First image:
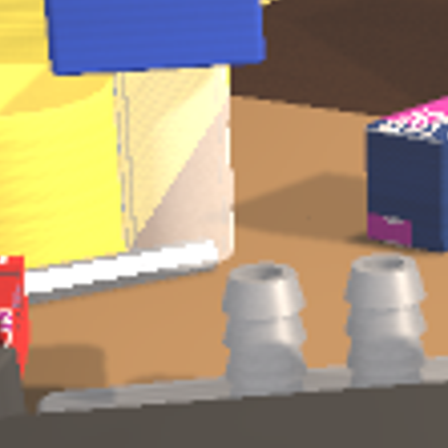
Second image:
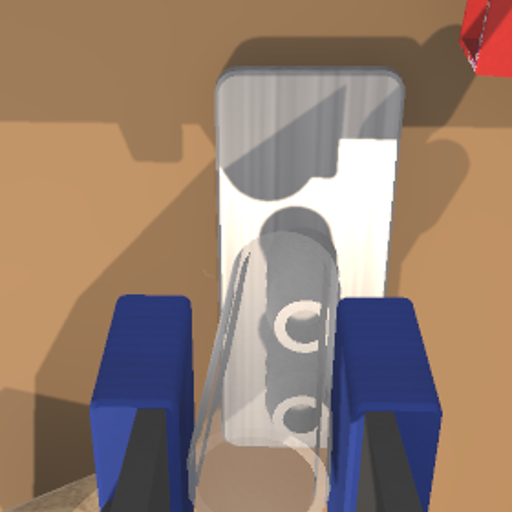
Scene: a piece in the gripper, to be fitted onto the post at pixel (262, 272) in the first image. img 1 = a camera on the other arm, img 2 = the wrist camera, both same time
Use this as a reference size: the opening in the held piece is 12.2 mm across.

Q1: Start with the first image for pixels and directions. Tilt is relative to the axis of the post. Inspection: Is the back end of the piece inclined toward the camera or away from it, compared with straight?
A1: The back end is inclined 4° toward the camera.
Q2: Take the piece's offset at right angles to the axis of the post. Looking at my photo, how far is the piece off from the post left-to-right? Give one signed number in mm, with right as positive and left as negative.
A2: -11.0 mm
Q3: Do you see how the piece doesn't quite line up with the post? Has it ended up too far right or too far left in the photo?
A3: It's ended up too far left.
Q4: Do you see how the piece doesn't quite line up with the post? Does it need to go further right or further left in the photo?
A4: It needs to go further right.
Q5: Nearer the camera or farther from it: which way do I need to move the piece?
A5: Farther from it.
